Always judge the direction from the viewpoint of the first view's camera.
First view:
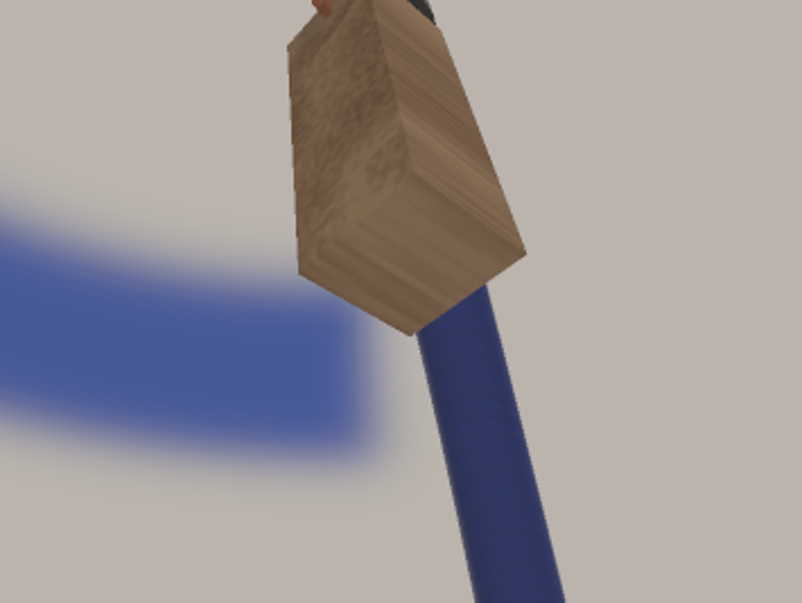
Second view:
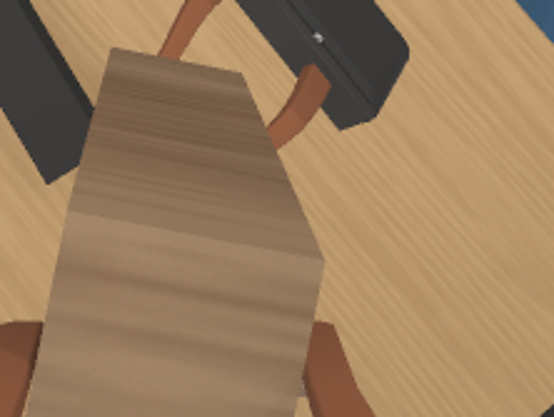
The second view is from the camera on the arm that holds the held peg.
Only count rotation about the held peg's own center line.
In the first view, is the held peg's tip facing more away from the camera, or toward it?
toward
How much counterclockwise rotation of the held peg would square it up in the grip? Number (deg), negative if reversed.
-11
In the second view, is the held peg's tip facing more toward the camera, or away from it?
away
